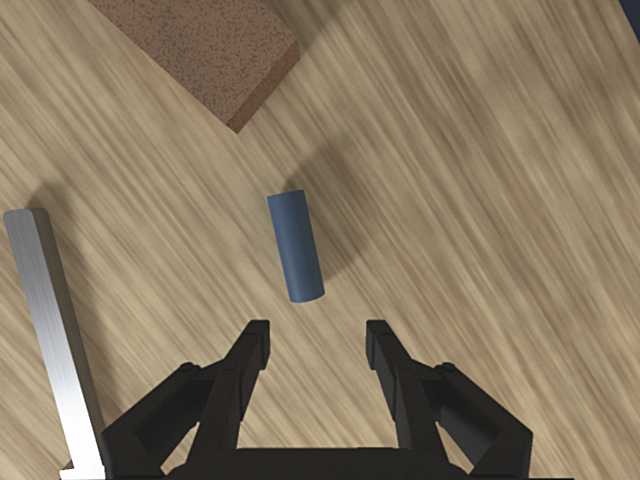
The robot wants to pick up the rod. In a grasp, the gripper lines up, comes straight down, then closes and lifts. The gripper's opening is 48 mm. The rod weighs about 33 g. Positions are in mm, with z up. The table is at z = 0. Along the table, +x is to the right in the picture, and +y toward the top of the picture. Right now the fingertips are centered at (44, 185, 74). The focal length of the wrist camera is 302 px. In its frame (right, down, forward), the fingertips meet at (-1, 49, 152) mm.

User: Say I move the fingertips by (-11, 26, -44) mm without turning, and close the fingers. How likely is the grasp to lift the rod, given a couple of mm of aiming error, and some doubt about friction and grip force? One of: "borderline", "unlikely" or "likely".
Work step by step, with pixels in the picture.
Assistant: Open fingertips: (262, 267) and (338, 267)
Their height above the table: 30 mm
Way in: clear.
Between the pads: nothing. They close 5 mm short of it.
Answer: unlikely
